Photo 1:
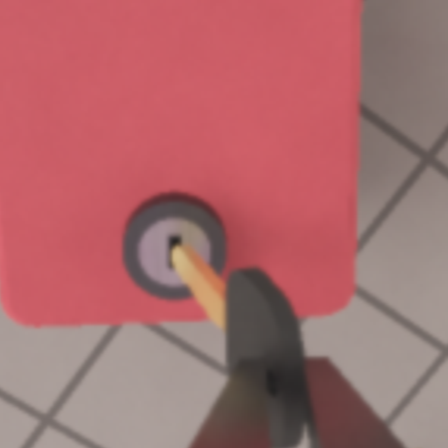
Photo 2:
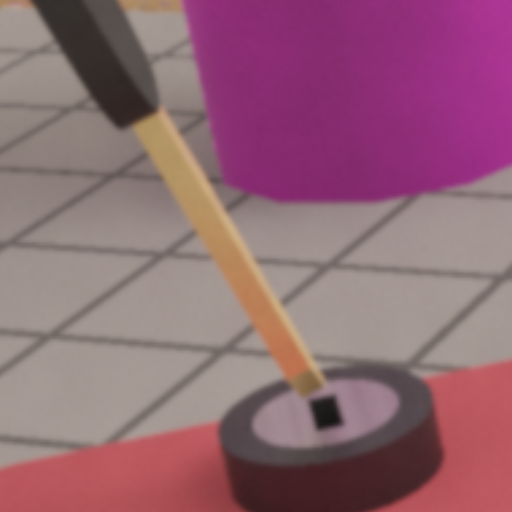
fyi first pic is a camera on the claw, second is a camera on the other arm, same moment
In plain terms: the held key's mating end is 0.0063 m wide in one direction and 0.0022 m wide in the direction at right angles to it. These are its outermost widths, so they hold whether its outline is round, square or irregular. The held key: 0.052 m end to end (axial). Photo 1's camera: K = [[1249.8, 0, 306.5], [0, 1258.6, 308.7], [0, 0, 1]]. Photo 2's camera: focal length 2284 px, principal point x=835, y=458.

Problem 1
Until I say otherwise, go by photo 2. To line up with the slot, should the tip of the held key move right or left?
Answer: Right
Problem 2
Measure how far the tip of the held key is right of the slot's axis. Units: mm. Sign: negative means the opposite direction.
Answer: -1
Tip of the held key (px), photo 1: x=178, y=255
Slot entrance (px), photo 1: x=174, y=252
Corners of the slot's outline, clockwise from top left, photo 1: x=166, y=234, x=181, y=234, x=182, y=269, x=168, y=270
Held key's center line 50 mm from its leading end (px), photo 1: x=289, y=390
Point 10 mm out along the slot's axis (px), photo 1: x=174, y=274
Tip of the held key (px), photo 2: x=312, y=388
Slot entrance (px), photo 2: x=326, y=413
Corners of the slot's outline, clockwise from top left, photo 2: x=307, y=400, x=335, y=394, x=345, y=426, x=316, y=432
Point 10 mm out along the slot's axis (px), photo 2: x=303, y=305
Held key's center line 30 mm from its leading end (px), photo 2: x=125, y=79
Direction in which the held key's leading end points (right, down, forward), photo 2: [0.37, 0.78, 0.50]
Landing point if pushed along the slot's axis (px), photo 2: x=318, y=416
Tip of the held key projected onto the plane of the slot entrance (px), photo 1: x=178, y=250
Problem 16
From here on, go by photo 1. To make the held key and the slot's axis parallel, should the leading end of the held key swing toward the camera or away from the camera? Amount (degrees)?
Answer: Away, 1.1°
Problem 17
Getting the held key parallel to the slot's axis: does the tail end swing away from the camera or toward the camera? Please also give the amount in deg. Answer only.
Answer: Toward, 1.1°
